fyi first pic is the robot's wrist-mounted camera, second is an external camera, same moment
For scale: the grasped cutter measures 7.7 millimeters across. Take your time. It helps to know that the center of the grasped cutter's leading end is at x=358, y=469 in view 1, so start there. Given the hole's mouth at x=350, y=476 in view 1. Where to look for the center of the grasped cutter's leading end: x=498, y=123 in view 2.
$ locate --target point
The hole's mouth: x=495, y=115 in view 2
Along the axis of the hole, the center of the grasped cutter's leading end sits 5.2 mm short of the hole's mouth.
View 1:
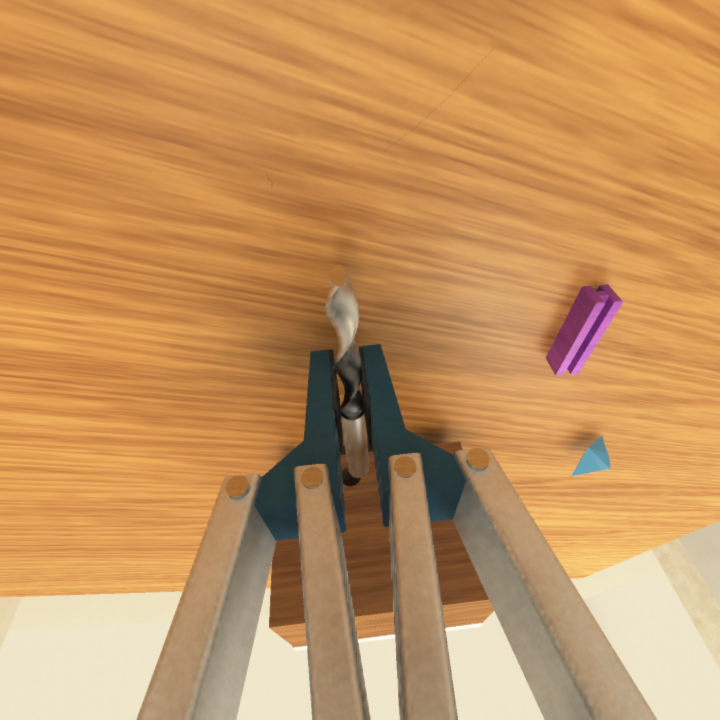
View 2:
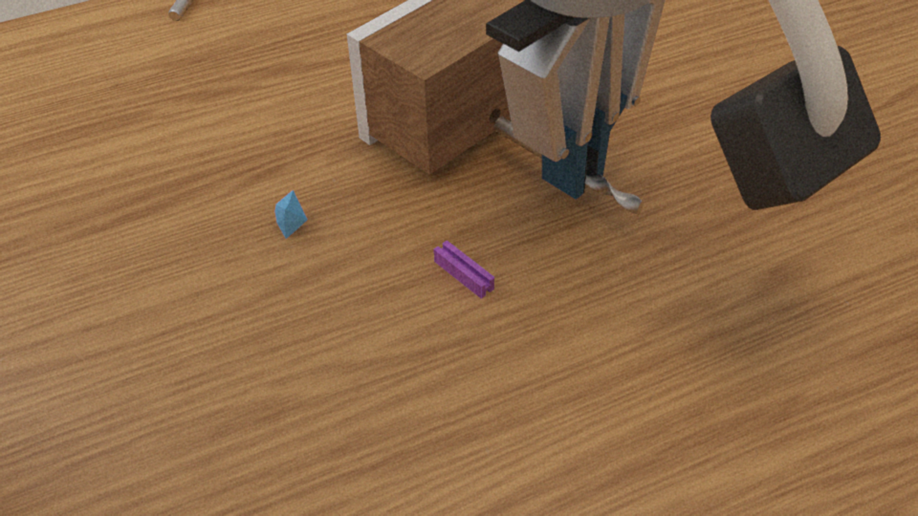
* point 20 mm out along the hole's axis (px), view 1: x=346, y=449
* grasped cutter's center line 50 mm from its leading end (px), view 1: x=349, y=384
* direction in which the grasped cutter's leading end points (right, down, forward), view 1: [0.05, 0.67, 0.74]
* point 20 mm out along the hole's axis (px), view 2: x=525, y=133
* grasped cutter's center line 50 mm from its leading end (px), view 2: x=576, y=170
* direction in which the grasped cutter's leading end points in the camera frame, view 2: [-0.71, -0.50, 0.50]
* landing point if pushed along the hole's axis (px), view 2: x=490, y=118
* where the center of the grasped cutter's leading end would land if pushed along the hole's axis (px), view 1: x=359, y=475
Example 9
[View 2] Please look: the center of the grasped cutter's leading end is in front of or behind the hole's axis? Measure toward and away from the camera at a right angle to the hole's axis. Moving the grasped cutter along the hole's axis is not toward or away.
in front
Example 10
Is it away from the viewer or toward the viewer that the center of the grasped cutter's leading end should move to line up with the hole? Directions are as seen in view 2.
away
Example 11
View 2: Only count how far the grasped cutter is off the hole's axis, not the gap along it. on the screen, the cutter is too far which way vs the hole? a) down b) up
a
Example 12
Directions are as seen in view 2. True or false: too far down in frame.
True
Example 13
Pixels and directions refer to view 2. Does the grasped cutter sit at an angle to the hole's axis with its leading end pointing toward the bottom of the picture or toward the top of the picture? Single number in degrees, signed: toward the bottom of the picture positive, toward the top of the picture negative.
0
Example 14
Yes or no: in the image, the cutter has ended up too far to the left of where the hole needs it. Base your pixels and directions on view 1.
No
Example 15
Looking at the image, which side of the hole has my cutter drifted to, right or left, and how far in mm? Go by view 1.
Right, 3.3 mm
